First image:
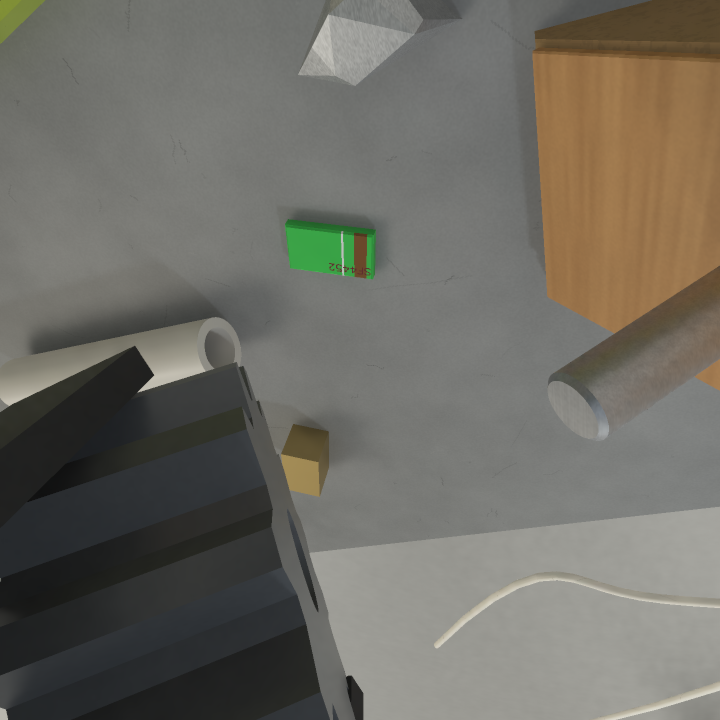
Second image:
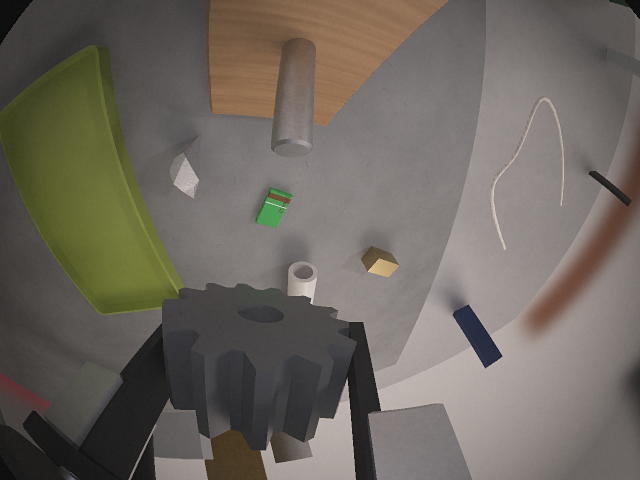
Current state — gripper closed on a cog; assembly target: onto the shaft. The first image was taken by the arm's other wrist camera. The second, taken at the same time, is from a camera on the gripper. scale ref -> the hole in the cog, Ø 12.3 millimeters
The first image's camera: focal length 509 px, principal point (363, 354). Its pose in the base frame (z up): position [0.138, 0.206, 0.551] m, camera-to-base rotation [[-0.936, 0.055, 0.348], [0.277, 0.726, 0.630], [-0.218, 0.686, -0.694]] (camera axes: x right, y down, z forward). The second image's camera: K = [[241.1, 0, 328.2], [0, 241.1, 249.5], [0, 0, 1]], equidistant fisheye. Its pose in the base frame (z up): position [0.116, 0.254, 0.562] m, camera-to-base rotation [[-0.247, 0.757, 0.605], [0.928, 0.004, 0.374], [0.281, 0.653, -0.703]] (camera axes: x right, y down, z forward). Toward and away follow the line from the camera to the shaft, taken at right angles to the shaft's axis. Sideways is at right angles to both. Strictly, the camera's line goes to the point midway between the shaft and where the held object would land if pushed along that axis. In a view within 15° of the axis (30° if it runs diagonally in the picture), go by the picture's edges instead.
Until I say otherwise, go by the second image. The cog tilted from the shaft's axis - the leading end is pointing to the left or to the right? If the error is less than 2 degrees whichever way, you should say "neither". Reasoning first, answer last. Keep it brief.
Leading end at (260, 312)
20 mm back along its center line: (253, 375)
If it were straight, that would be at (265, 380)
The difference has a component of 11.9 px to the left
At about 3.52 px/mm, that's 11.9 / 3.52 = 3.4 mm
Its back end leans asin(3.4 / 20) = 10° that way, so its leading end points to the right
Final answer: right

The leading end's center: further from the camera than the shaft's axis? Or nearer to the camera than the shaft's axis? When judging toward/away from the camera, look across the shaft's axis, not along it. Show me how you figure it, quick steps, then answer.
The second image: leading end at (260, 312), shaft at (291, 150)
The first image: leading end at (302, 558), shaft at (571, 409)
Let g be the gap along the axis, d the offset away from the second image's camera, and s the offset to the right in the second image
s ≈ -7.8 mm
In the second image it looks 38.6 mm out along the axis: 0.91 g + 0.41 d + 0.02 s = 38.6
In the first image it looks -3.0 mm across the axis (down is positive): -0.75 d + 0.66 s = -3.0
Solving: g = 43.9 mm, d = -2.9 mm
Final answer: nearer

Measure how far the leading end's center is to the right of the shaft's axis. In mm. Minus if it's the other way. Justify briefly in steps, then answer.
Leading end at (260, 312), shaft at (291, 150)
Gap along the axis ≈ 43.7 mm
Pushed straight on, it lands at (263, 145)
Its miss has a component of 28.4 px to the left
Scale that way ≈ 3.63 px/mm
Offset = 28.4 / 3.63 = 7.8 mm
Final answer: -7.8

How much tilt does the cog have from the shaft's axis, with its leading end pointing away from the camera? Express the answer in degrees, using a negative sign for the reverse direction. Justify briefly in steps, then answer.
If it were straight, the cog would be seen about 104° from end-on
It's seen about 112° from end-on
Its back end leans 112 - 104 = 8° further from the camera, so its leading end points nearer to the camera
Final answer: -8
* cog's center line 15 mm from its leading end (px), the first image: (178, 606)
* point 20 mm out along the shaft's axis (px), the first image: (463, 482)
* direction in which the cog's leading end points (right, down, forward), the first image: [0.94, -0.30, 0.17]
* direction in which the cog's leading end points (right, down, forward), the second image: [0.19, -0.98, -0.08]
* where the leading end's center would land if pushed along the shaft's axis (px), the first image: (579, 377)

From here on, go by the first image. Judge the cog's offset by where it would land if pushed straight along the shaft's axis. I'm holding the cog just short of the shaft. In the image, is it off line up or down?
up
